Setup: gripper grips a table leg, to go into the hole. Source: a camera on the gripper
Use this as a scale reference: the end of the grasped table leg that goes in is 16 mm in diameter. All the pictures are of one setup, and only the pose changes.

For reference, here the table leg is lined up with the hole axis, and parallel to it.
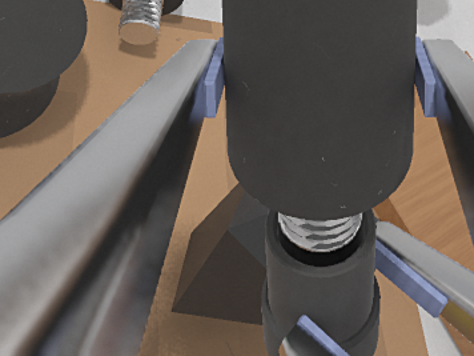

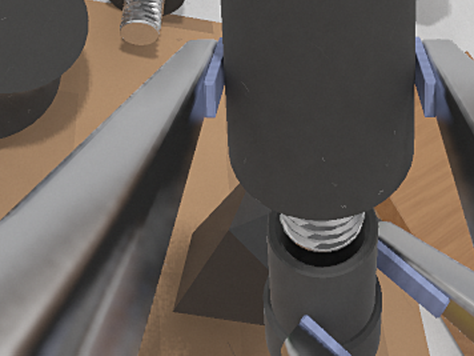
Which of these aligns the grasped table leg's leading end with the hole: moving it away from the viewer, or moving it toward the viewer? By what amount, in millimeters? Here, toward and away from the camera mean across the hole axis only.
0.0 mm
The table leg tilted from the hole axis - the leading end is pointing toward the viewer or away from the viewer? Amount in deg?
0°
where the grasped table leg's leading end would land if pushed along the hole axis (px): (322, 224)
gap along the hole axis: 2.3 mm

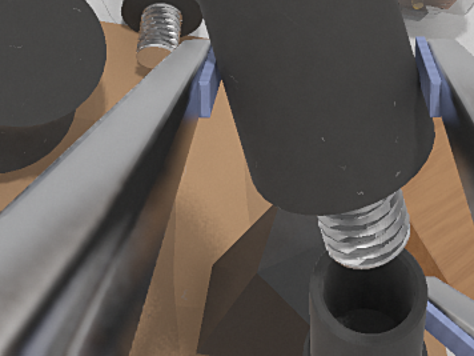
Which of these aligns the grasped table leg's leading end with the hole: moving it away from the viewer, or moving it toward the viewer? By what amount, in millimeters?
4.5 mm toward
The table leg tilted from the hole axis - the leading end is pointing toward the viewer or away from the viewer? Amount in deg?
9° toward
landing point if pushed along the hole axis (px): (367, 262)
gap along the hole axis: 7.7 mm

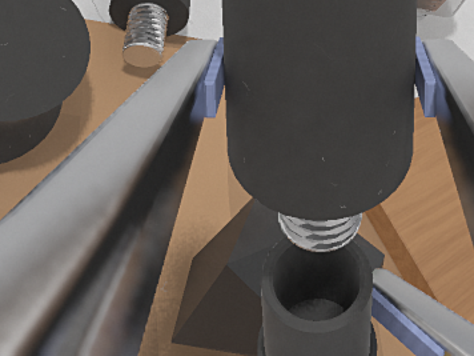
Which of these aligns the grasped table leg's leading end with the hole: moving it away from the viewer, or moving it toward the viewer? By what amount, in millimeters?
5.4 mm toward
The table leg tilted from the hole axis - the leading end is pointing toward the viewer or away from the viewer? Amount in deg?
0°
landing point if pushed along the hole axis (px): (320, 249)
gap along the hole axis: 9.9 mm

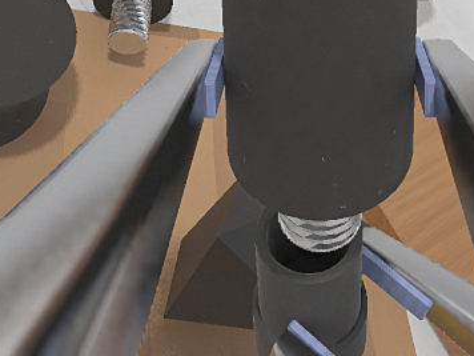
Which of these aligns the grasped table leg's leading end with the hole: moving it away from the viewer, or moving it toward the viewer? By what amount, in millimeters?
2.5 mm away
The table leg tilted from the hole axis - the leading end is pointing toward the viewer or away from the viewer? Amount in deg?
0°
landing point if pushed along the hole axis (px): (320, 242)
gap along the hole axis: 7.8 mm

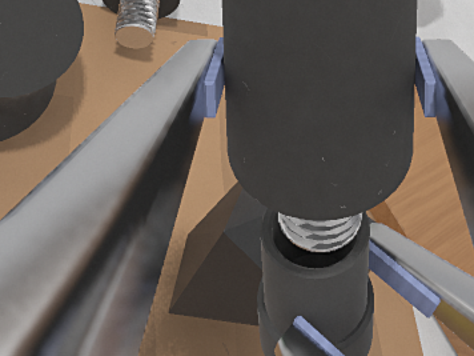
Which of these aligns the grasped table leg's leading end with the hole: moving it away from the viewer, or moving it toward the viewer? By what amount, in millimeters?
1.6 mm away
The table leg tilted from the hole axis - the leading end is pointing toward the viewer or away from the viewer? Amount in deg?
0°
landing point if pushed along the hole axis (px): (320, 233)
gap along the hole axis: 5.0 mm

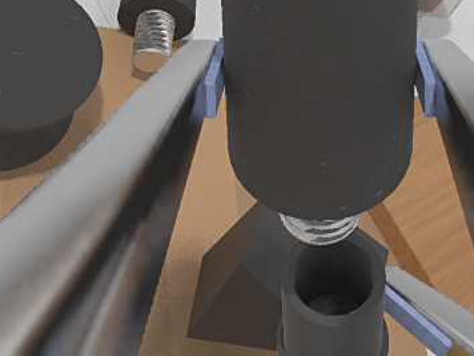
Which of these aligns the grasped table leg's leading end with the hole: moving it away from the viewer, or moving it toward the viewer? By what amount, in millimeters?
0.4 mm toward
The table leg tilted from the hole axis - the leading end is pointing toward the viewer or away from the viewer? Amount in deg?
3° away
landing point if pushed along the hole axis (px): (320, 271)
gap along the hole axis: 19.4 mm

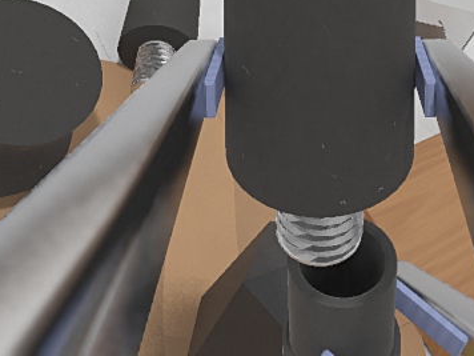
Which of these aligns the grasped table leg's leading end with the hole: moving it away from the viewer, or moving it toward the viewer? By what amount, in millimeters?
3.8 mm away
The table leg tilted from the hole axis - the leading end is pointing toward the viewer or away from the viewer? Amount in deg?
1° toward
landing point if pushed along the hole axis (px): (319, 273)
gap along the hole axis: 10.6 mm
